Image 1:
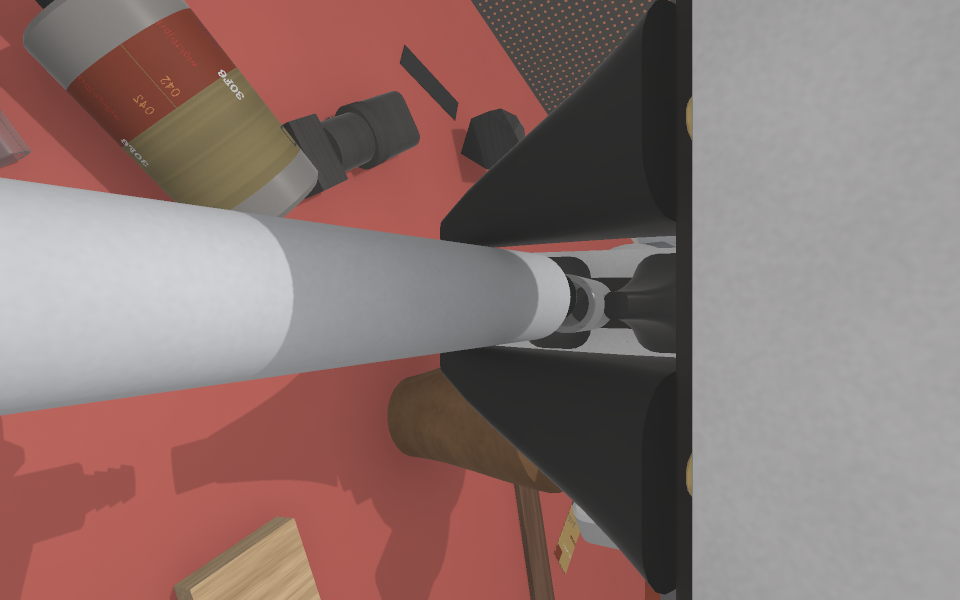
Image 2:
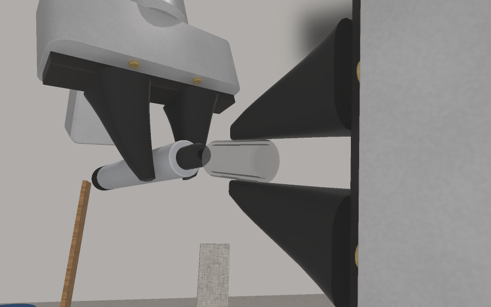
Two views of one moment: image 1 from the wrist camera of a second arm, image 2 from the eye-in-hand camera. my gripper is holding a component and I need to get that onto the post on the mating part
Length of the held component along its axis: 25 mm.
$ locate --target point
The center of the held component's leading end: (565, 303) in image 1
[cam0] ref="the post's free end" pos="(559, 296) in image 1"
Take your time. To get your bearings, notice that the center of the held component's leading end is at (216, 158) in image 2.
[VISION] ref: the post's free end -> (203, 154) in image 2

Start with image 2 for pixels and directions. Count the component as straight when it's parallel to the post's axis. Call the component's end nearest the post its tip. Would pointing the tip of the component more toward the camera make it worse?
No

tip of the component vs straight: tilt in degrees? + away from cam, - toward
+3°

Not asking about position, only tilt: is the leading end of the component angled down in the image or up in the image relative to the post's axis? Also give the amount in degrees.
up, 9°

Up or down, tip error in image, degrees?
Up 9°

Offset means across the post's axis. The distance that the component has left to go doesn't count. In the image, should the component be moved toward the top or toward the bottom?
Top

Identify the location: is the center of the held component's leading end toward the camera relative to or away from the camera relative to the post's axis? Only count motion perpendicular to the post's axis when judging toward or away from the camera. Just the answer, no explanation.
toward

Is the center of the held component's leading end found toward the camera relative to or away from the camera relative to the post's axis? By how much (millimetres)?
toward, 2.3 mm
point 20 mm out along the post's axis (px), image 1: (594, 296)
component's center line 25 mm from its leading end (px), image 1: (589, 304)
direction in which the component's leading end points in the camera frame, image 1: [-0.40, -0.02, -0.91]
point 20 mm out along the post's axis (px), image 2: (236, 145)
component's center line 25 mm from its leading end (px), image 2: (265, 161)
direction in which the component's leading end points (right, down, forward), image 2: [-0.68, -0.01, 0.73]
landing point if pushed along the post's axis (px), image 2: (200, 162)
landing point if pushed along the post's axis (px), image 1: (545, 304)

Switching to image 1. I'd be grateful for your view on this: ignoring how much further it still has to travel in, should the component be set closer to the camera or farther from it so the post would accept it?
closer

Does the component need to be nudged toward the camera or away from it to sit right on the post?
Toward it
